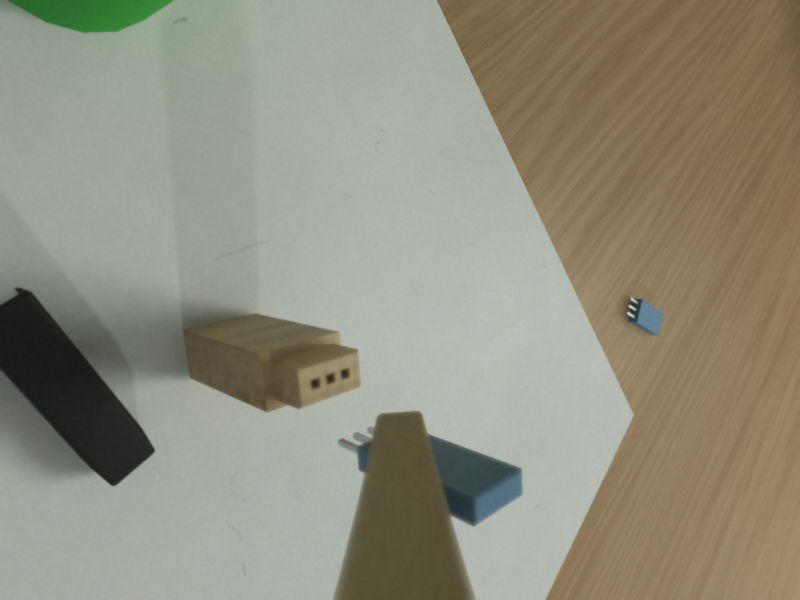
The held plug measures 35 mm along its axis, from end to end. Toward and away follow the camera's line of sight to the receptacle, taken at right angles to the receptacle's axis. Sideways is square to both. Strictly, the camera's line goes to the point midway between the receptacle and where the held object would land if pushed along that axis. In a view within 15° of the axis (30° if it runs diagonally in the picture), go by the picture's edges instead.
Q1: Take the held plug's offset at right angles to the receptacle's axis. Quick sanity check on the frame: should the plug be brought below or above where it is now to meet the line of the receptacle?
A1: Above
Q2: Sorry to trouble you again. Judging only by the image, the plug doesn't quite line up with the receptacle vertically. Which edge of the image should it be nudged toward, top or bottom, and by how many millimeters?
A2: Top, 8.4 mm
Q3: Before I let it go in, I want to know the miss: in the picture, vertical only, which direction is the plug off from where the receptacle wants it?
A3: Down
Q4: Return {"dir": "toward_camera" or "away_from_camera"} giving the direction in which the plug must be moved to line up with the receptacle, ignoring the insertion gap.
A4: {"dir": "toward_camera"}
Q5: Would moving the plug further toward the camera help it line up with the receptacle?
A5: Yes
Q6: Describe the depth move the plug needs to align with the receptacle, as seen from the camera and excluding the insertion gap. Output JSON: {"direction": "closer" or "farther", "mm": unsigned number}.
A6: {"direction": "closer", "mm": 7.3}
